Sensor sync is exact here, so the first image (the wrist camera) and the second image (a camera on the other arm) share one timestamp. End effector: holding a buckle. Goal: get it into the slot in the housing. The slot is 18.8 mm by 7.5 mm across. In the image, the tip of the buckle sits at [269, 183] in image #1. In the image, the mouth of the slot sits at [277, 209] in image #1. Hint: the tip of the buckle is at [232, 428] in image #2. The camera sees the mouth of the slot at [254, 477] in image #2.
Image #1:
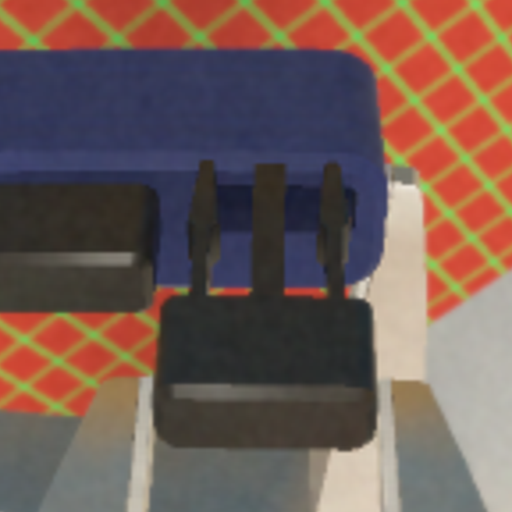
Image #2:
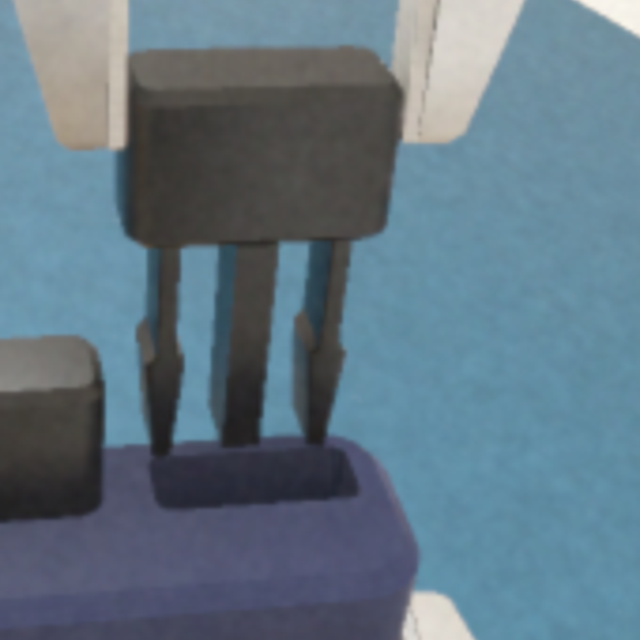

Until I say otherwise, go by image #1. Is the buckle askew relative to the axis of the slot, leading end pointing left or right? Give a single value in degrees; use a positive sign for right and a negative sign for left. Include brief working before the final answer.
Leading end at [269, 183]
30 mm back along its center line: [265, 377]
If it were straight, that would be at [268, 373]
The difference has a component of 2.8 px left
At about 10.0 px/mm, that's 2.8 / 10.0 = 0.3 mm
Its back end leans asin(0.3 / 30) = 1° that way, so its leading end points right
Answer: 1

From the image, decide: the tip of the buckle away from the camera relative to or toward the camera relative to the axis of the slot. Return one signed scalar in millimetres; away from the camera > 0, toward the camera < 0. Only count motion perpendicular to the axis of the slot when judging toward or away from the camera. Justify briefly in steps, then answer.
Image #1: leading end at [269, 183], slot at [277, 209]
Image #2: leading end at [232, 428], slot at [254, 477]
Let g be the gap along the axis, d the offset away from image #1's camera, and s the offset to the right in image #1
s ≈ -1.0 mm
In image #1 it looks -3.1 mm out along the axis: 0.65 g + 0.76 d = -3.1
In image #2 it looks 4.3 mm out along the axis: 0.77 g - 0.61 d + 0.18 s = 4.3
Solving: g = 1.5 mm, d = -5.4 mm
Answer: -5.4
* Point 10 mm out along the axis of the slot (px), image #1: [278, 266]
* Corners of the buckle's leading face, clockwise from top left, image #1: [199, 160], [340, 162], [337, 205], [201, 203]
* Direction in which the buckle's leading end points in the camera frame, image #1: [0.03, -0.72, 0.69]
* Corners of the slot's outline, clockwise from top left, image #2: [145, 458], [343, 445], [364, 497], [157, 511]
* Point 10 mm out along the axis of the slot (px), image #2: [264, 388]
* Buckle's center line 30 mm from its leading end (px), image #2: [256, 137]
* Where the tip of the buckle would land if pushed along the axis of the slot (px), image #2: [231, 441]
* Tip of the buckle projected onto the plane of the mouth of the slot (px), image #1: [269, 174]
